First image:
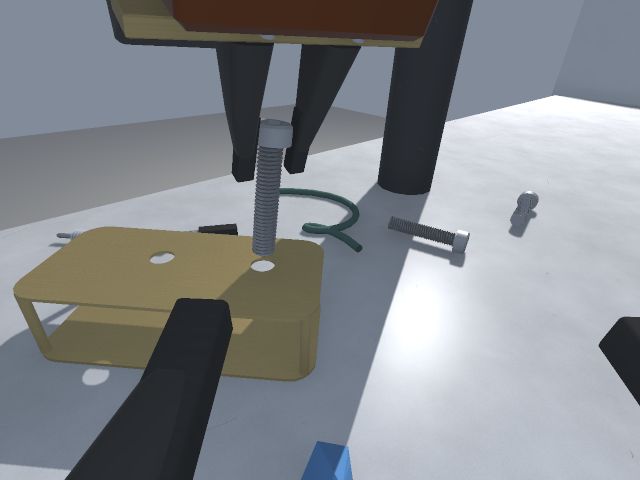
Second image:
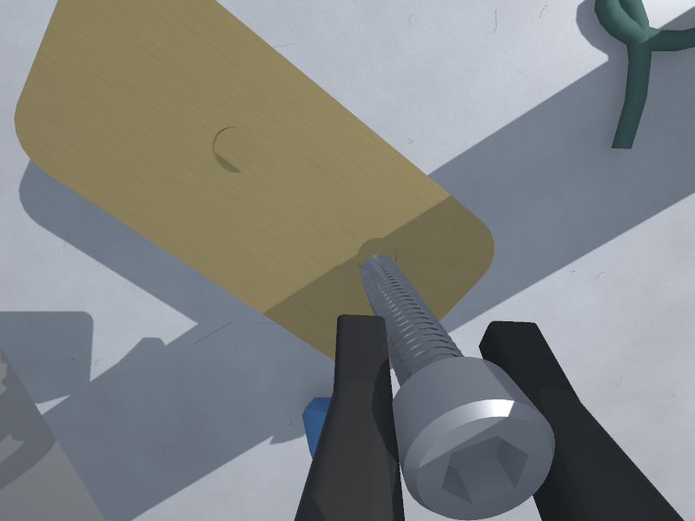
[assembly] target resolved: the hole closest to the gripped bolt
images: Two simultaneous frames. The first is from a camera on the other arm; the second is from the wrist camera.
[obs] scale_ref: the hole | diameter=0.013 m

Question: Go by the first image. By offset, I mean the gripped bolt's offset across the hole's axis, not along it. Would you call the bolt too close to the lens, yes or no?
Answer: Yes

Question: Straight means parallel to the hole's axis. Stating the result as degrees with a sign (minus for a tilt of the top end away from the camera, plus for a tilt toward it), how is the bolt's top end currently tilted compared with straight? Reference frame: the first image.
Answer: -2°

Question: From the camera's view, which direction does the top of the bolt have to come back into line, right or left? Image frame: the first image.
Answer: Left

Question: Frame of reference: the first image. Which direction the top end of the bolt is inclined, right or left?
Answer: It is inclined to the right.
